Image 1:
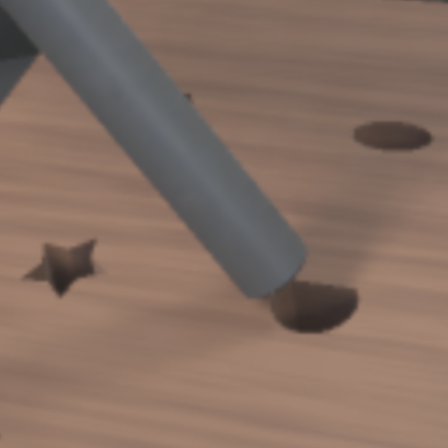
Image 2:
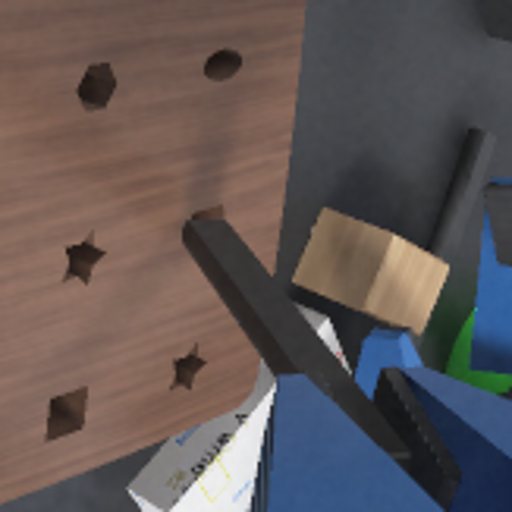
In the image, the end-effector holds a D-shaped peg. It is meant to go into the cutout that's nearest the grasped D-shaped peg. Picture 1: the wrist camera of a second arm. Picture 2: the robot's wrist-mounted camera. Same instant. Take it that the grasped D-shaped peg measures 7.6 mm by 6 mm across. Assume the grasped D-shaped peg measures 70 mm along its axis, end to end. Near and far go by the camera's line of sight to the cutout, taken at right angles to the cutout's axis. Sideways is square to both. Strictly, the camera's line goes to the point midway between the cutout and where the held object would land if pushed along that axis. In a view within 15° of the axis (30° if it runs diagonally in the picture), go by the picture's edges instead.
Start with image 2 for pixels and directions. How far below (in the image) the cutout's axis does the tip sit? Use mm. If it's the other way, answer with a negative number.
1.2

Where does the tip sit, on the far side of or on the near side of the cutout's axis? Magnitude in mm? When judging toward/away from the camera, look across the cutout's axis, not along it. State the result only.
near side, 3.3 mm

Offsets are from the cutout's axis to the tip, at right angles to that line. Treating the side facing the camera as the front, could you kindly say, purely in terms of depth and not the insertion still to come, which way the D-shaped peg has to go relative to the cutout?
Toward the back

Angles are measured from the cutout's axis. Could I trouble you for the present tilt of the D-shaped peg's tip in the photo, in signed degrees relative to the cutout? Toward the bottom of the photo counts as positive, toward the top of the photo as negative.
-13°

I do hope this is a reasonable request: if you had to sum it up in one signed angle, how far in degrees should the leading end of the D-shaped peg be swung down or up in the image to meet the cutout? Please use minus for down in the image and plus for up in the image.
-13°

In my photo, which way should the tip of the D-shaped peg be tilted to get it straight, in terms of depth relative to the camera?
Toward the camera

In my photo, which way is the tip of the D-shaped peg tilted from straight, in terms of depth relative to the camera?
Away from the camera
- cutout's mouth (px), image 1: (314, 302)
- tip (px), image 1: (277, 272)
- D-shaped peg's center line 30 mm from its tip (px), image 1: (82, 36)
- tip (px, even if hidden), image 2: (204, 231)
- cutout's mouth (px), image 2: (206, 224)
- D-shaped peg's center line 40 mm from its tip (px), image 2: (292, 349)
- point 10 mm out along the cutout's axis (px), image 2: (253, 244)
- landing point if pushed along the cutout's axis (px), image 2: (191, 226)
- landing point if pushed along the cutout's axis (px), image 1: (281, 294)

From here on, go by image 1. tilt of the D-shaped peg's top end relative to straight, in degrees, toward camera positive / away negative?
-14°

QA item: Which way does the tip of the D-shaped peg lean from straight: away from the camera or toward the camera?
The tip leans 14° toward the camera.

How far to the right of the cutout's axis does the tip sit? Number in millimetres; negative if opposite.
-3.0

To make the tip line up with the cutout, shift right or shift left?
right
